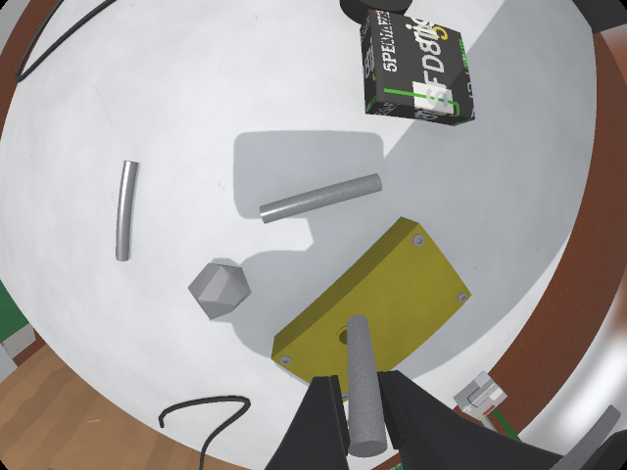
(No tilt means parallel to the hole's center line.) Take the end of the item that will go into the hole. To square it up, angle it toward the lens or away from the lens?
Toward the lens

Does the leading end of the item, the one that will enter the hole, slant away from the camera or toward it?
away

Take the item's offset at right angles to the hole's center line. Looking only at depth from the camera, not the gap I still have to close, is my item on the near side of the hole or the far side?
It's on the near side.

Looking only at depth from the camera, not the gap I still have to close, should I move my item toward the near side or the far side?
Toward the far side.

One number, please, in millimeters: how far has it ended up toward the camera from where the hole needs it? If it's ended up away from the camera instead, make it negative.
+14.5 mm

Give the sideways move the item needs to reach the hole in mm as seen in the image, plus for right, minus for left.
-5.5 mm

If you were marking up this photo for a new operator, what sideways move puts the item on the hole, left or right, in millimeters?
Left, 5.5 mm

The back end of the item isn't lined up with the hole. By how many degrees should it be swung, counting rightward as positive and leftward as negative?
+7.9°
